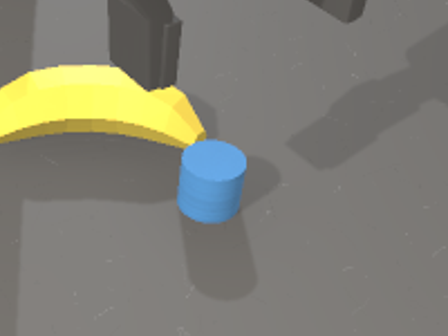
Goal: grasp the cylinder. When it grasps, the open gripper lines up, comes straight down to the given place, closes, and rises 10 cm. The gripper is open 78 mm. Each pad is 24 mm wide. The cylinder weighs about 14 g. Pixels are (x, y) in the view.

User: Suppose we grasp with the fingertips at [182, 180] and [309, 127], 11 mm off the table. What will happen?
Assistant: A finger hits the cylinder on the way in.
